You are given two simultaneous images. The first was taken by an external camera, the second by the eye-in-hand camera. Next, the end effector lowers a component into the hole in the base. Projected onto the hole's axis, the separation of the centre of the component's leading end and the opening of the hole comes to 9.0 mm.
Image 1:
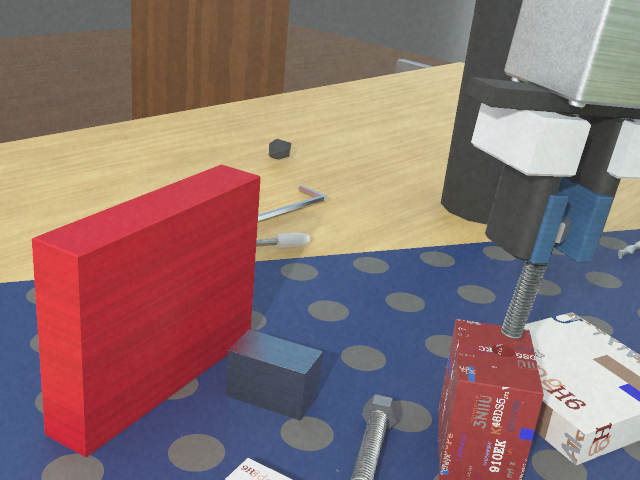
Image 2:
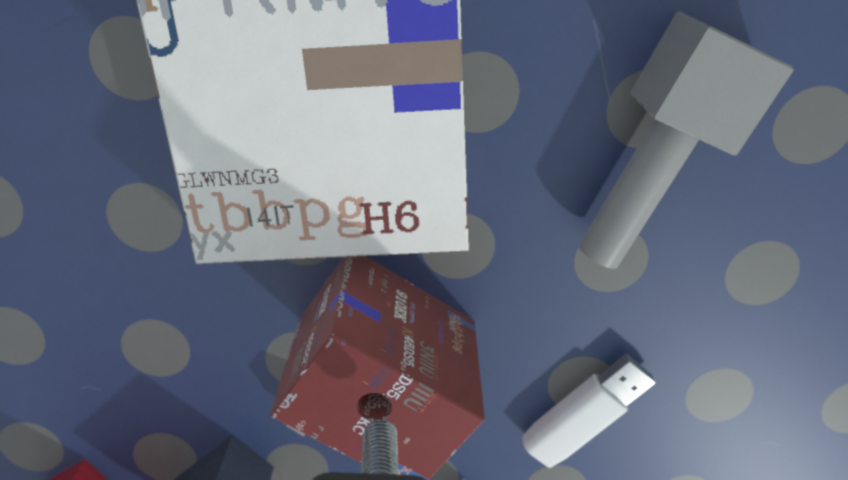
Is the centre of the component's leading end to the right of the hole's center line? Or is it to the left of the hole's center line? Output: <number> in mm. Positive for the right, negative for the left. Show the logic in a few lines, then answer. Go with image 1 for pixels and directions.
Tip at (510, 333), hole at (503, 350)
Gap along the axis ≈ 9.0 mm
Pushed straight in, it lands at (506, 353)
Its miss has a component of 3.5 px to the right
Scale that way ≈ 2.73 px/mm
Offset = 3.5 / 2.73 = 1.3 mm
Answer: 1.3

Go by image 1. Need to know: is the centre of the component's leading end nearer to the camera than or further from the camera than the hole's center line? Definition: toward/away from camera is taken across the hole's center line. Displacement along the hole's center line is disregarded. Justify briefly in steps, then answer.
Image 1: tip at (510, 333), hole at (503, 350)
Image 2: tip at (380, 432), hole at (374, 407)
Let g be the gap along the axis, d the offset away from image 1's camera, and s the offset to the right in image 1
s ≈ 1.3 mm
In image 1 it looks 7.0 mm out along the axis: 0.86 g + 0.5 d = 7.0
In image 2 it looks 5.6 mm out along the axis: 0.63 g - 0.48 d - 0.6 s = 5.6
Solving: g = 9.0 mm, d = -1.5 mm
Answer: Nearer

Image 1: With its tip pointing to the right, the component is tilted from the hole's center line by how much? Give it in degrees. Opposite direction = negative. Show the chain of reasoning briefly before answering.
Tip at (510, 333)
20 mm back along its center line: (527, 287)
If it were straight, that would be at (521, 286)
The difference has a component of 5.9 px to the right
At about 2.86 px/mm, that's 5.9 / 2.86 = 2.1 mm
Its back end leans asin(2.1 / 20) = 6° that way, so its tip points to the left
Answer: -6
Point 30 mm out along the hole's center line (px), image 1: (519, 281)
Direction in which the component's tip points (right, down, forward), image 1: [-0.20, 0.89, 0.42]
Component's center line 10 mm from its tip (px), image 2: (379, 459)
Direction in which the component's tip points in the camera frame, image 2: [-0.05, -0.36, 0.93]
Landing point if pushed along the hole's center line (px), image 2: (382, 407)

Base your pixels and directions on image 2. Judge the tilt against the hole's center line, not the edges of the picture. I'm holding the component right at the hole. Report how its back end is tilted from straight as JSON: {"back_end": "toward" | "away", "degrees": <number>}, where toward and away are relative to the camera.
{"back_end": "toward", "degrees": 5}
